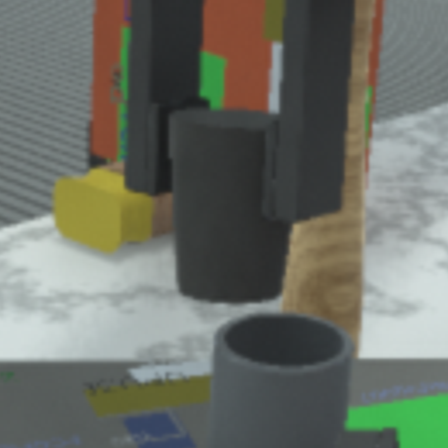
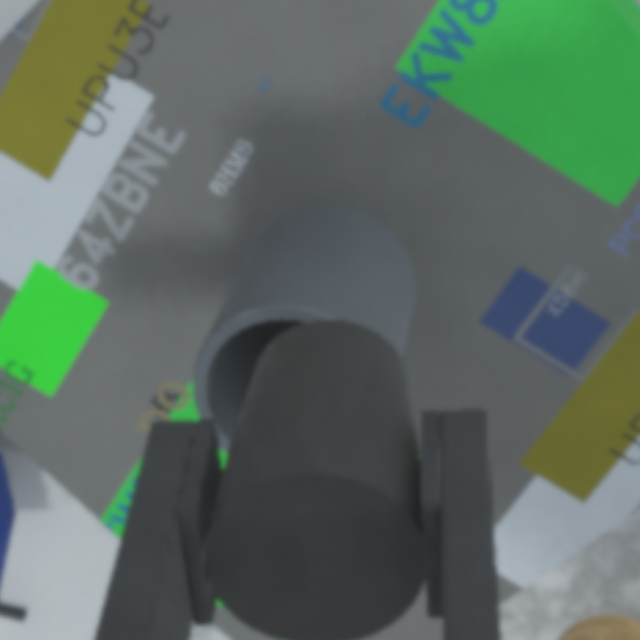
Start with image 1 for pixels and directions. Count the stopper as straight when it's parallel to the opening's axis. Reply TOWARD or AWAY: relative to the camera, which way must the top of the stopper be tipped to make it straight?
TOWARD
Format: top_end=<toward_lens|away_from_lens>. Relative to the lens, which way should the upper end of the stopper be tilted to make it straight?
top_end=toward_lens
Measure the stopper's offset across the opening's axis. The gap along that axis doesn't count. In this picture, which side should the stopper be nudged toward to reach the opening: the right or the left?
It should be nudged toward the right.
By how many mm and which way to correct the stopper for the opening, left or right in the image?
11 mm right
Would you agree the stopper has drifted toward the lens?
Yes
